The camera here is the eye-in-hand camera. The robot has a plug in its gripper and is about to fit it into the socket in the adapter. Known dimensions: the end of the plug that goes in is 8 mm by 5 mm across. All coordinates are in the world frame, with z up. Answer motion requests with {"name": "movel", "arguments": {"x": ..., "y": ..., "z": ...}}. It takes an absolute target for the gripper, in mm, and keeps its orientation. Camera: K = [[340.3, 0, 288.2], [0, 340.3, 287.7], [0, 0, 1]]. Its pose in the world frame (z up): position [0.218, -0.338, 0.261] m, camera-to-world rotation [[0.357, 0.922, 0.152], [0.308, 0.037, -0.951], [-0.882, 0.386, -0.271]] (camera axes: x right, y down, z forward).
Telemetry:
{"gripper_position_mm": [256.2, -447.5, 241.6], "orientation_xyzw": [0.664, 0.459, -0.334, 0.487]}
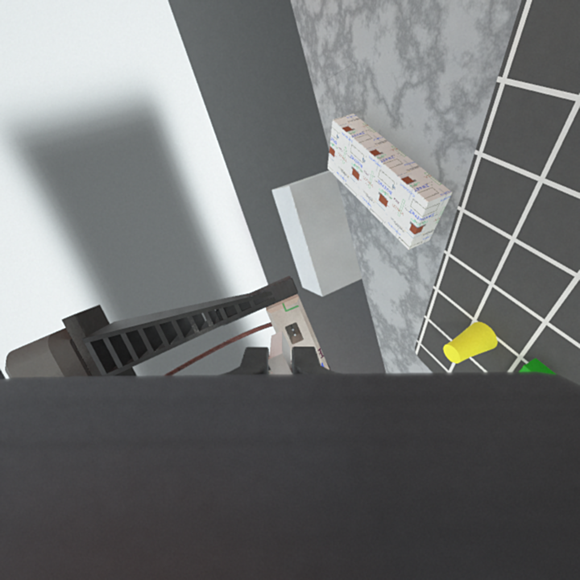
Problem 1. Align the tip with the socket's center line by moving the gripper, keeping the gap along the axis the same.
{"name": "movel", "arguments": {"x": 257.3, "y": -445.9, "z": 235.6}}
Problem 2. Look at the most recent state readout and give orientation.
[0.664, 0.459, -0.334, 0.487]
